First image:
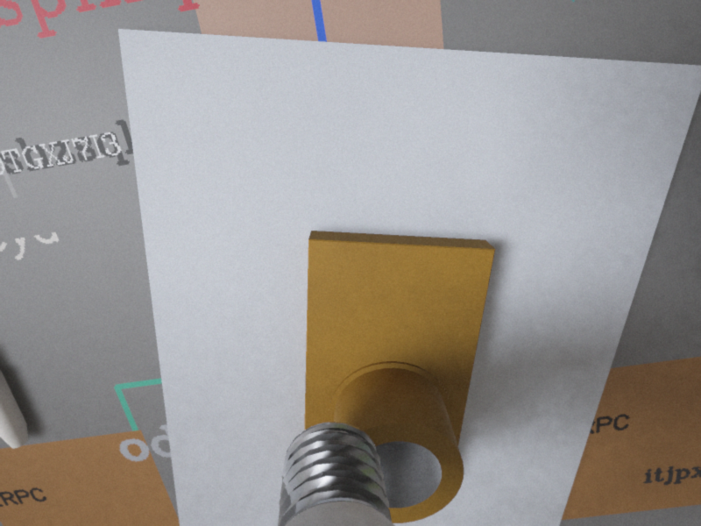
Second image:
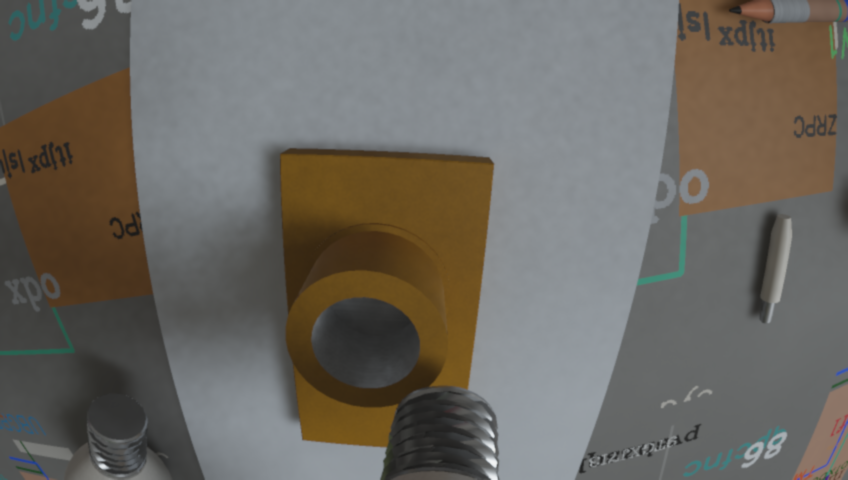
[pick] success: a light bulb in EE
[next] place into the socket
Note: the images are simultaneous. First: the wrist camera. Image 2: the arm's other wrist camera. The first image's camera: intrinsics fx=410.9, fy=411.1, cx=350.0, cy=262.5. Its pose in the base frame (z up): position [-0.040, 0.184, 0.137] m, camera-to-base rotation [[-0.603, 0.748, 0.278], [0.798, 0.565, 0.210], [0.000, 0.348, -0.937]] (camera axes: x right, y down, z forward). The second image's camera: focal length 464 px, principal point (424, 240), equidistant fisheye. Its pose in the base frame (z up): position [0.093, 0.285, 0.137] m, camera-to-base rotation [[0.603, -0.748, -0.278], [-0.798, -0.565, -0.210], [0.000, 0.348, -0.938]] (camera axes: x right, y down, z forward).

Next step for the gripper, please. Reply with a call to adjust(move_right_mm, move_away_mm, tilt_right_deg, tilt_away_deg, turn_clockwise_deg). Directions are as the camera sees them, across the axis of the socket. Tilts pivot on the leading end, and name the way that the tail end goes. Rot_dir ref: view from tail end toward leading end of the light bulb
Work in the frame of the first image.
adjust(18.8, 17.1, -5, 4, 0)
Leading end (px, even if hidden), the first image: (331, 459)
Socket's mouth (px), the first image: (397, 476)
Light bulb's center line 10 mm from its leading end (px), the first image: (333, 489)
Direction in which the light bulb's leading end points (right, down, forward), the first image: [-0.09, -0.28, 0.96]
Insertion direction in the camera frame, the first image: [0.00, -0.35, 0.94]
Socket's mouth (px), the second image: (365, 345)
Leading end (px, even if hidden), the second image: (445, 420)
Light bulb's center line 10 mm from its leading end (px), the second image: (442, 450)
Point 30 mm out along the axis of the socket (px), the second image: (348, 429)
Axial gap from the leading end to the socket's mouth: 9.3 mm
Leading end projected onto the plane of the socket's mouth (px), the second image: (443, 396)
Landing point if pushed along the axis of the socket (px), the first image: (332, 434)
